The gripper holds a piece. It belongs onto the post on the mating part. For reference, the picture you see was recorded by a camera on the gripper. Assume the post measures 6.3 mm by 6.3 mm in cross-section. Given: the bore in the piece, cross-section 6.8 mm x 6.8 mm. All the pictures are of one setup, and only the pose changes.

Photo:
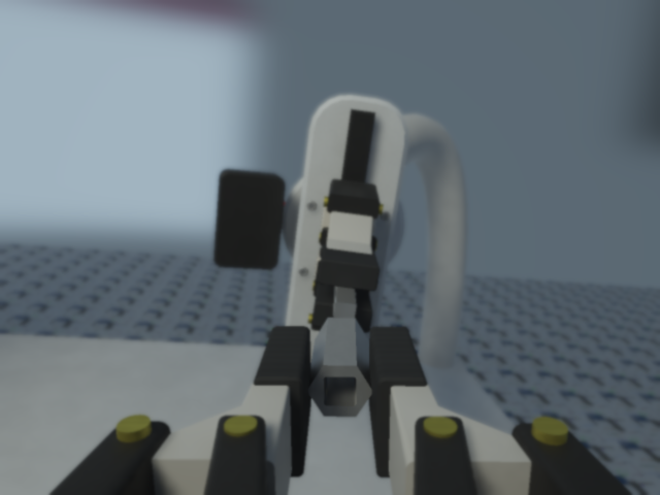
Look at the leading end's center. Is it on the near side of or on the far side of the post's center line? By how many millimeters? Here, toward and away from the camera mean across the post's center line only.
2 mm to the near side
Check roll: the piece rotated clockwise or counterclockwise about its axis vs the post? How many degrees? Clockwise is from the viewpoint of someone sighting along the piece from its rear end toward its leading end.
8.0° counterclockwise
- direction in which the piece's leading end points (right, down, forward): [0.04, -0.25, 0.97]

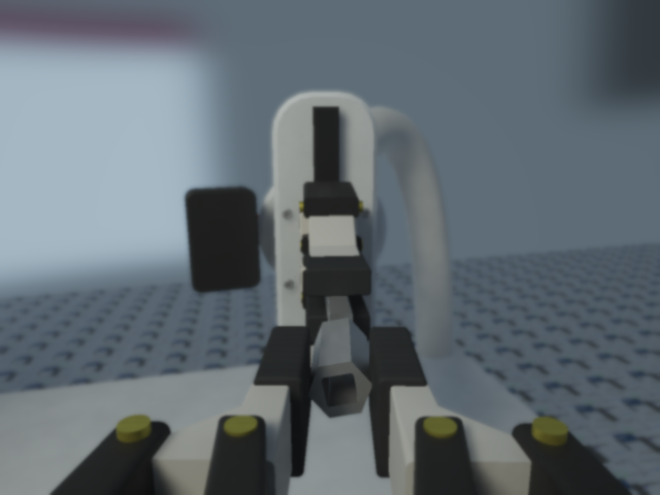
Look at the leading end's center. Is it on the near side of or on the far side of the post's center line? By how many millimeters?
0 mm
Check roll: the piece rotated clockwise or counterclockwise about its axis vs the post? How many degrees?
10.8° counterclockwise
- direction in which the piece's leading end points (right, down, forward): [0.02, -0.22, 0.98]

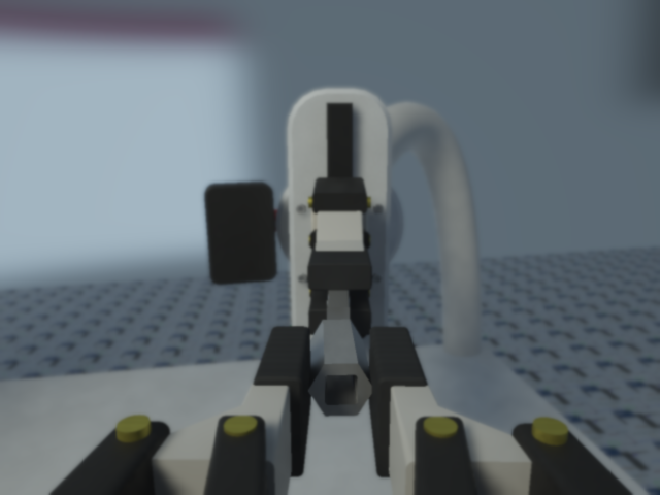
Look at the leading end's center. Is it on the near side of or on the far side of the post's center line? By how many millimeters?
1 mm to the far side
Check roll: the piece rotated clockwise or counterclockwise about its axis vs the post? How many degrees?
0.0°
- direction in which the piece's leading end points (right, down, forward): [-0.03, -0.22, 0.98]

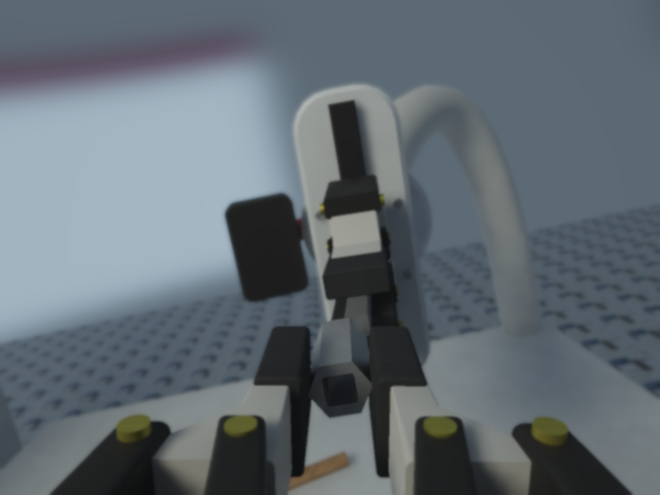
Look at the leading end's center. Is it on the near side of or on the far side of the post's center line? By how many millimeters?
1 mm to the far side
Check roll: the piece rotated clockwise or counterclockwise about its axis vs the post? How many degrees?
0.5° counterclockwise
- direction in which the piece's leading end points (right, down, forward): [0.02, -0.22, 0.98]

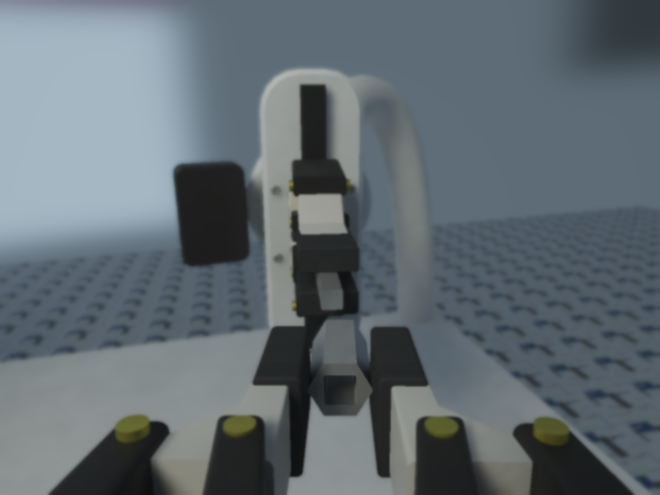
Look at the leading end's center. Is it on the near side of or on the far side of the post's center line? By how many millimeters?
2 mm to the far side
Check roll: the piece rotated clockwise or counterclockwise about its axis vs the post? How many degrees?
0.0°
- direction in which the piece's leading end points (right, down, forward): [0.02, -0.22, 0.98]

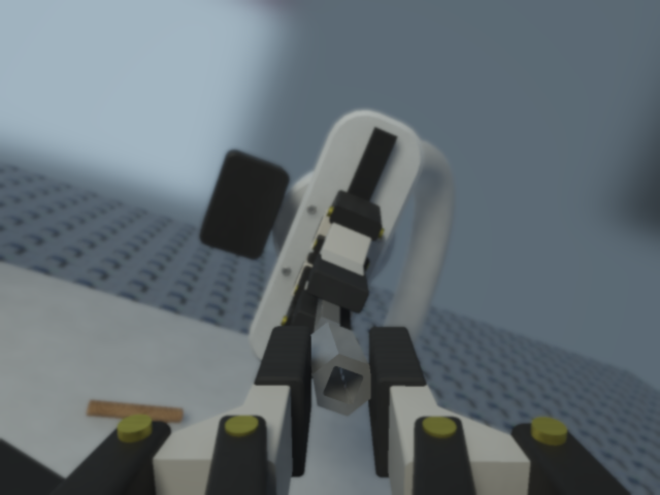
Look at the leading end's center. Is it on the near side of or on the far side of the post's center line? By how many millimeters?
4 mm to the near side
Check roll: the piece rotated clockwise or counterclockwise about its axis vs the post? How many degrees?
0.4° counterclockwise
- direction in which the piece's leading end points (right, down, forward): [-0.10, -0.11, 0.99]
